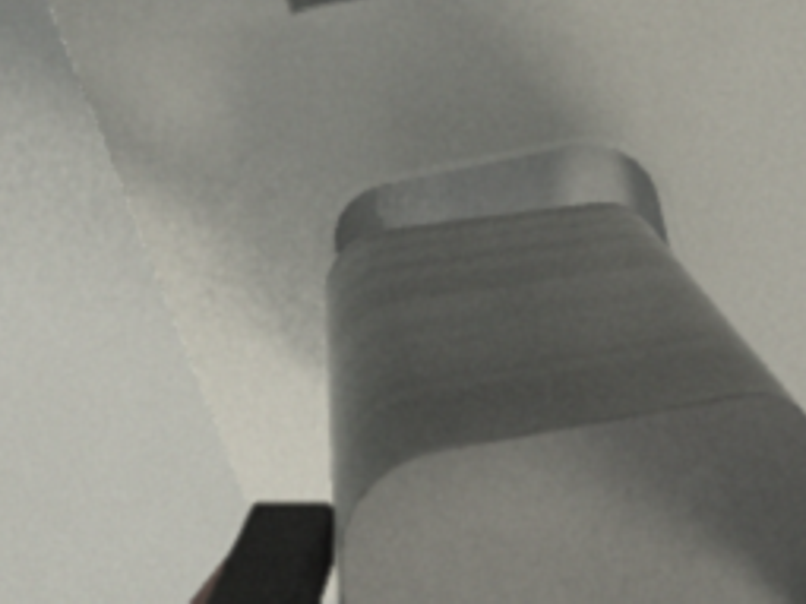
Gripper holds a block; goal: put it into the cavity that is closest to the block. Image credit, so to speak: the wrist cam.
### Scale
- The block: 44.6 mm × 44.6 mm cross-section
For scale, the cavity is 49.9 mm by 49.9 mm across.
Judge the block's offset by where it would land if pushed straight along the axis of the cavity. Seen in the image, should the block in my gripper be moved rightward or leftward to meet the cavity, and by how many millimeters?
Rightward, 1.9 mm
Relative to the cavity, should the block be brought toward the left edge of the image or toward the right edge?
It should be brought toward the right edge.
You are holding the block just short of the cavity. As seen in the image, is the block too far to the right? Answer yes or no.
No
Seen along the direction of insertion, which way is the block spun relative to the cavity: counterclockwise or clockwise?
It's spun clockwise.
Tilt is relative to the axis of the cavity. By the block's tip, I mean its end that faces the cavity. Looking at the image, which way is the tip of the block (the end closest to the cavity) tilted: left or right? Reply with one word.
left
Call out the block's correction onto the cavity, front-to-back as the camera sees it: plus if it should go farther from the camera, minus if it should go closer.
+6.1 mm
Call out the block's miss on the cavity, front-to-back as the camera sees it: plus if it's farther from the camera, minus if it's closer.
-6.1 mm
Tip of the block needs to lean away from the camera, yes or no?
No
